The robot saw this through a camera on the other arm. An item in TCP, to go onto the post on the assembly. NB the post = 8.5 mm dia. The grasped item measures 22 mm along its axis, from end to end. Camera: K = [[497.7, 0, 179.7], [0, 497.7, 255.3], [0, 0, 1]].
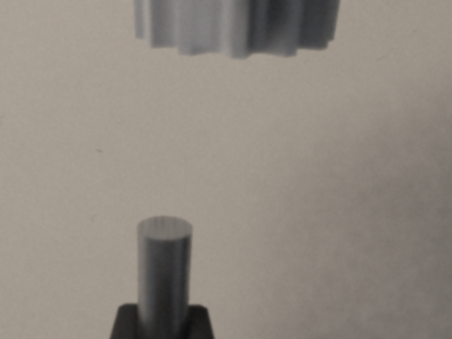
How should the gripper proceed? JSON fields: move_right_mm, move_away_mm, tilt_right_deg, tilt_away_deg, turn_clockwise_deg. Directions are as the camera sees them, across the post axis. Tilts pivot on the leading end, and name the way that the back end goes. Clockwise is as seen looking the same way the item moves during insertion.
{"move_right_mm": -8.0, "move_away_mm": 2.9, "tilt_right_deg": 2, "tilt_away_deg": 5, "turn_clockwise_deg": 0}
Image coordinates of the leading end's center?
(233, 35)
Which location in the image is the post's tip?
(164, 227)
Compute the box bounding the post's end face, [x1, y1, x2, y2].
[137, 215, 192, 240]
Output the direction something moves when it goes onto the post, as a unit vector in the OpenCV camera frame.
[-0.03, 0.87, 0.48]
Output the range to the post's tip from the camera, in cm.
7.7 cm
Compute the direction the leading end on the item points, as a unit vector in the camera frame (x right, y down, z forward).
[0.00, 0.83, 0.56]
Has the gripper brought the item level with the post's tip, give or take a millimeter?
No
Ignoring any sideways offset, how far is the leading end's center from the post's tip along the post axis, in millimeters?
27.6 mm
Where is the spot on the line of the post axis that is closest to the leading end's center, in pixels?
(169, 31)
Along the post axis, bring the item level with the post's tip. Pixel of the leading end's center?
(217, 238)
